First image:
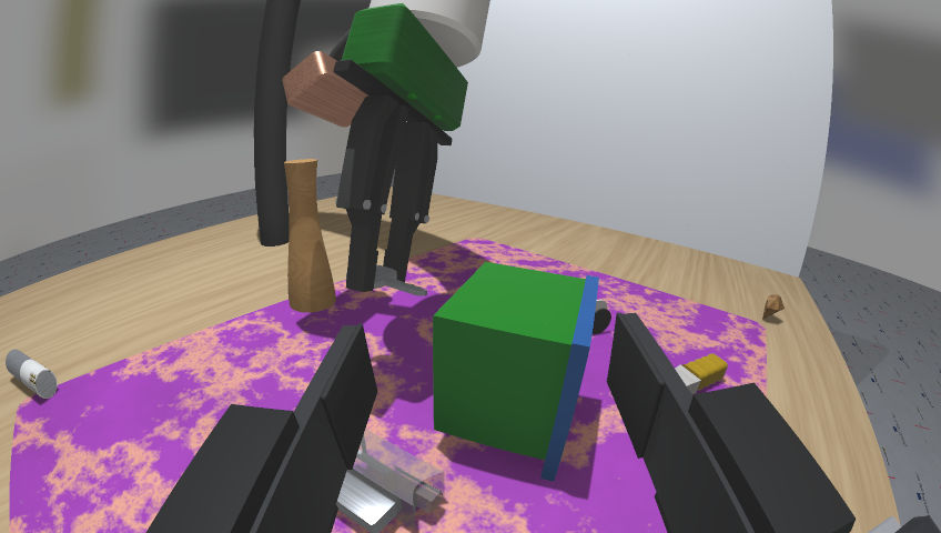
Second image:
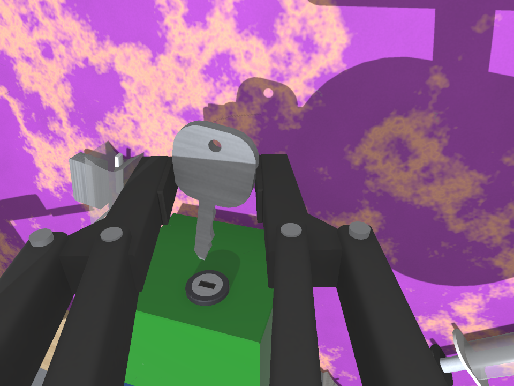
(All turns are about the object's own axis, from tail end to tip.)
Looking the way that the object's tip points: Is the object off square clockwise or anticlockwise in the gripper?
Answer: Clockwise
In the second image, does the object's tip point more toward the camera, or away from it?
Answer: Away
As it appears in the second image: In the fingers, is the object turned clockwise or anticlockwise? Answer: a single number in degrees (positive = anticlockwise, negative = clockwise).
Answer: -16
